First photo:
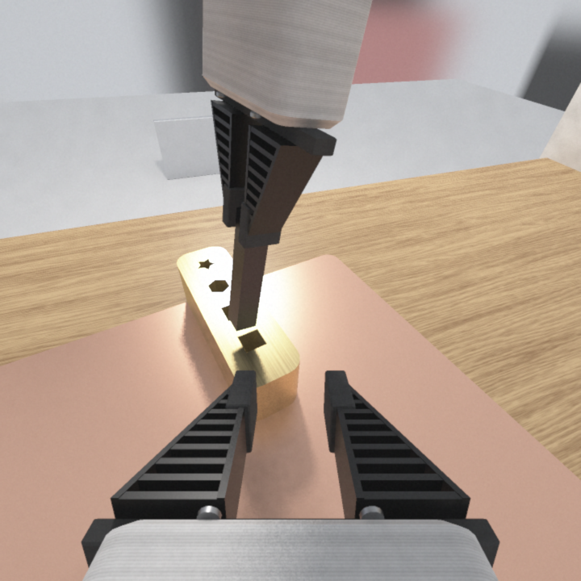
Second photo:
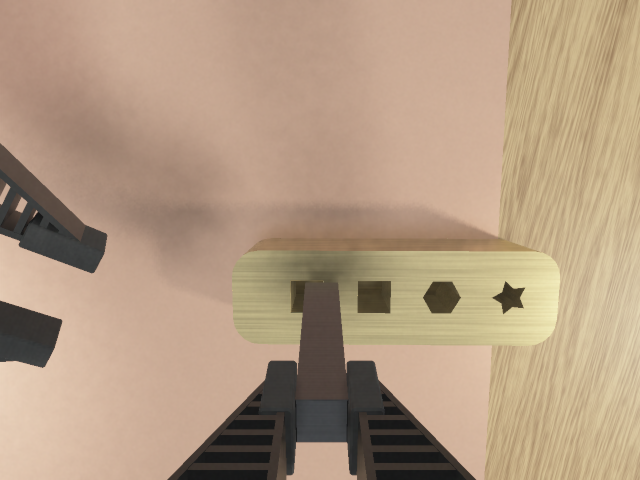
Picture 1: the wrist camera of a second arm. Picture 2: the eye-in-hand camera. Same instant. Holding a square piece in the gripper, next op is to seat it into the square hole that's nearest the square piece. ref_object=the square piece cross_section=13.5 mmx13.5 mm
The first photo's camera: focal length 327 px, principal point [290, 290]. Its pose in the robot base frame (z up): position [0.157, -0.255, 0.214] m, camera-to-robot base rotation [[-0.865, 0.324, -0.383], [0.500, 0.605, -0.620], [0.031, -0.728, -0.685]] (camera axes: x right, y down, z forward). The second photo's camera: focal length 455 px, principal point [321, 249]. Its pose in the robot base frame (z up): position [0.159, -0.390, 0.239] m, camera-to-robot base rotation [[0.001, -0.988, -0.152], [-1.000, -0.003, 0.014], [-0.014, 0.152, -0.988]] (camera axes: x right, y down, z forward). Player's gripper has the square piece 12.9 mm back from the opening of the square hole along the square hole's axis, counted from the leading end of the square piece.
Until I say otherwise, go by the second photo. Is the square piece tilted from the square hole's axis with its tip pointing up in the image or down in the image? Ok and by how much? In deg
9.9° up

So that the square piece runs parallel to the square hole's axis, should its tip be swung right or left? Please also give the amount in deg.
0.8° right

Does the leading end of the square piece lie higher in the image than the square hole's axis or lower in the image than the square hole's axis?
higher
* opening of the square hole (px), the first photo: [252, 340]
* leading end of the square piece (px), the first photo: [241, 322]
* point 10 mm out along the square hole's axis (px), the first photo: [251, 330]
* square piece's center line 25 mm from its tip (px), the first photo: [245, 291]
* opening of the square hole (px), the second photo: [306, 296]
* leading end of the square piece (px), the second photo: [321, 297]
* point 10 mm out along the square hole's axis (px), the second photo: [305, 302]
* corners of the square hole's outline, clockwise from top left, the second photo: [290, 281], [322, 281], [322, 312], [290, 312]
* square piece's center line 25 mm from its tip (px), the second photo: [321, 326]
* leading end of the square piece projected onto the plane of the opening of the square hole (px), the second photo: [322, 290]
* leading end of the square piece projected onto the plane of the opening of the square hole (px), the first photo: [243, 334]

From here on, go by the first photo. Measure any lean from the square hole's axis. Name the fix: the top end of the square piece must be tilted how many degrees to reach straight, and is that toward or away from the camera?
4.2 degrees toward the camera

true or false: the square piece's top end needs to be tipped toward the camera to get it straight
true
